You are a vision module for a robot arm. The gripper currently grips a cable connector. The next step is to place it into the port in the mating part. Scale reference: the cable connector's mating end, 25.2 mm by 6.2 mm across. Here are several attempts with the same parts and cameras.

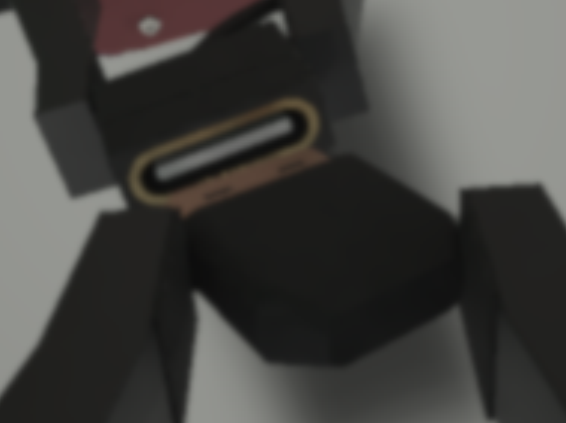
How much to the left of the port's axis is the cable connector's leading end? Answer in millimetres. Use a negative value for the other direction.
0.0
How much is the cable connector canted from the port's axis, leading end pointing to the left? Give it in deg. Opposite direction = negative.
18.2
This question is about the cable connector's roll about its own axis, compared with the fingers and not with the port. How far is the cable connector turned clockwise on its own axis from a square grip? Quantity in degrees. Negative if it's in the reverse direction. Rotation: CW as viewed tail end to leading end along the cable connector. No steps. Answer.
2.8
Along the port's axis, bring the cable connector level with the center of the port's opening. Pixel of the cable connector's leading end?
x=226, y=151

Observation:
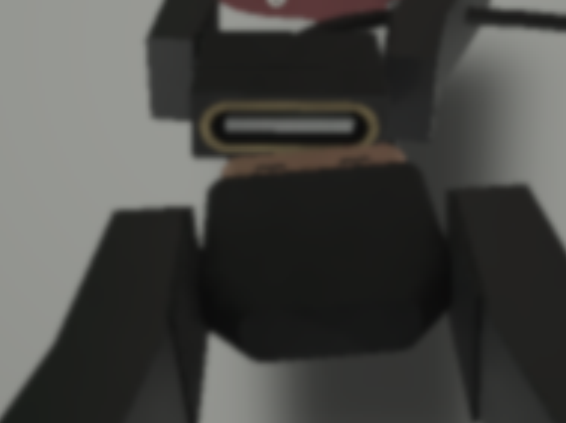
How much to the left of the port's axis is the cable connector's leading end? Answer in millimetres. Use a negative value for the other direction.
-3.2
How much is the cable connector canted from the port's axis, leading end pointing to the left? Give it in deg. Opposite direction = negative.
2.1
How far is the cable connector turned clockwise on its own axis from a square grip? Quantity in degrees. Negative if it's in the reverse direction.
0.0
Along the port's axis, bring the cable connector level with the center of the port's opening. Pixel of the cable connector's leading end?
x=309, y=96

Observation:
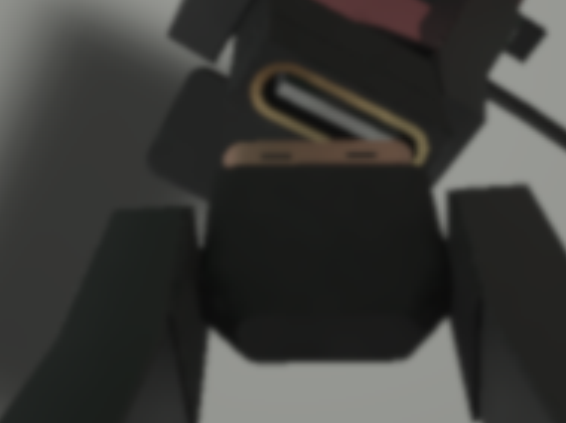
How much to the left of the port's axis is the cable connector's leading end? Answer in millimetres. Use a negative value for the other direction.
3.6
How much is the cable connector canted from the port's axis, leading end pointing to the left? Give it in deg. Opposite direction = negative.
0.0
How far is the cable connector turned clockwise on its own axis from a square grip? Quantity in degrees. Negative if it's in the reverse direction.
3.5
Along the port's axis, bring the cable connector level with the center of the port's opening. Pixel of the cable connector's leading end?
x=316, y=123

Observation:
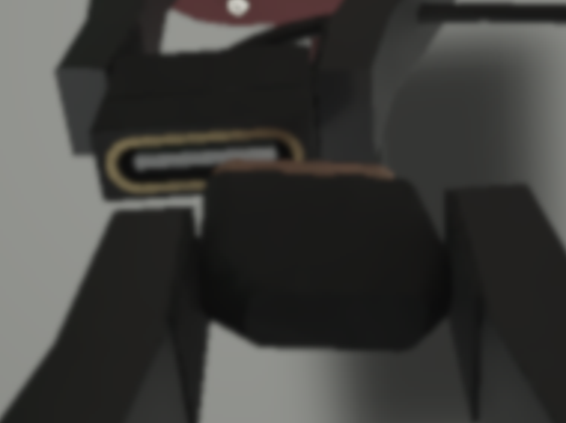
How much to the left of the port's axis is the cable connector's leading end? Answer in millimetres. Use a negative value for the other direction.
-14.1
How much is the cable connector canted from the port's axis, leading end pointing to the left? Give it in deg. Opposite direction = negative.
4.5
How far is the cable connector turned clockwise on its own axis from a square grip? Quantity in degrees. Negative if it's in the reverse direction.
10.0
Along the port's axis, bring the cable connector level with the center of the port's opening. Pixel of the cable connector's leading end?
x=303, y=156

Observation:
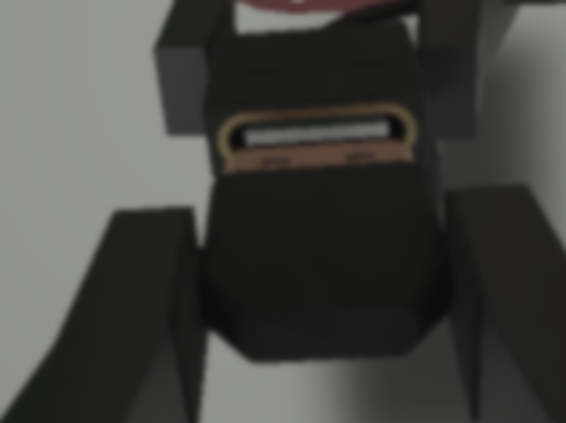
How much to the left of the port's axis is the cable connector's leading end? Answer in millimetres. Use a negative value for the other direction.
0.0
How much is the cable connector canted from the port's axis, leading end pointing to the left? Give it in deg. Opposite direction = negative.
0.0
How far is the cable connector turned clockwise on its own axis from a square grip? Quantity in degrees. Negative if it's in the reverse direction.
0.0
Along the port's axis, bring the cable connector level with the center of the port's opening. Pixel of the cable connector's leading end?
x=317, y=136

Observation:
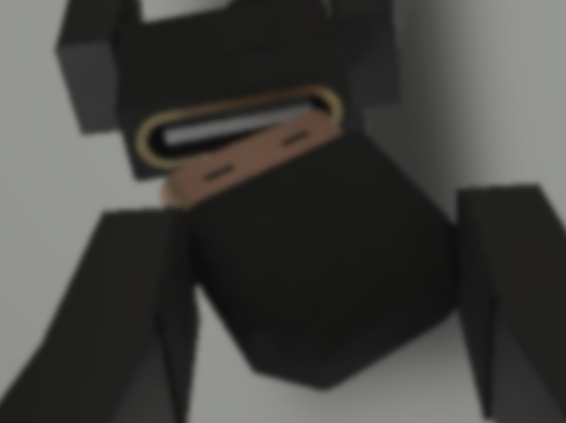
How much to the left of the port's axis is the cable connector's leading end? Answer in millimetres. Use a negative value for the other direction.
-0.2
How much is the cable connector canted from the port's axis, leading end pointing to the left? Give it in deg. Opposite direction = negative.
22.7
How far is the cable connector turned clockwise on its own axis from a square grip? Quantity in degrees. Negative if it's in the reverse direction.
3.5
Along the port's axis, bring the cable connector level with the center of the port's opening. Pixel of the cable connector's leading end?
x=241, y=127

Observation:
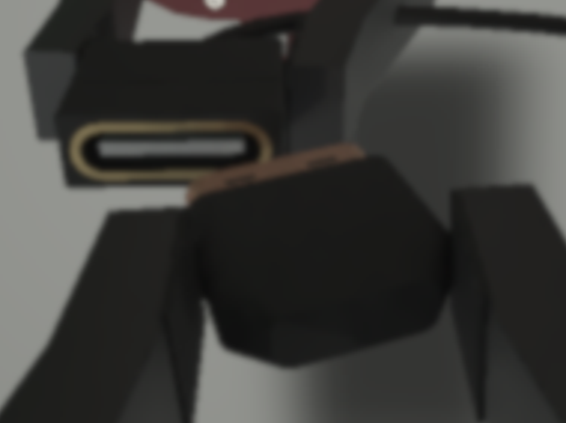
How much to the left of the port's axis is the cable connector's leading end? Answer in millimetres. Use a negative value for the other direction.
-14.9
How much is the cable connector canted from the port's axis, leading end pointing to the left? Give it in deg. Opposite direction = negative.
15.4
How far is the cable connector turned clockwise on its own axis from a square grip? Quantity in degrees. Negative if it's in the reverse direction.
-0.6
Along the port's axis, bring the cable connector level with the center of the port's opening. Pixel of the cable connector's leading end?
x=276, y=155

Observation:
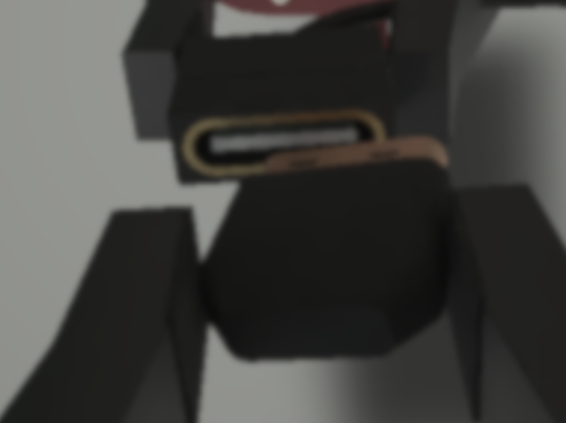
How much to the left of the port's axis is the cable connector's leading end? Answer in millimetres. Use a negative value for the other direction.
-9.4
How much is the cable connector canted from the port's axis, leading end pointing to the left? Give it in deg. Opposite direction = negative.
-13.1
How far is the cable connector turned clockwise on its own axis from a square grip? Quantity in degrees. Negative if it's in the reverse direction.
-11.8
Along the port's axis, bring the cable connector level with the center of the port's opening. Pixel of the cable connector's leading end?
x=350, y=142
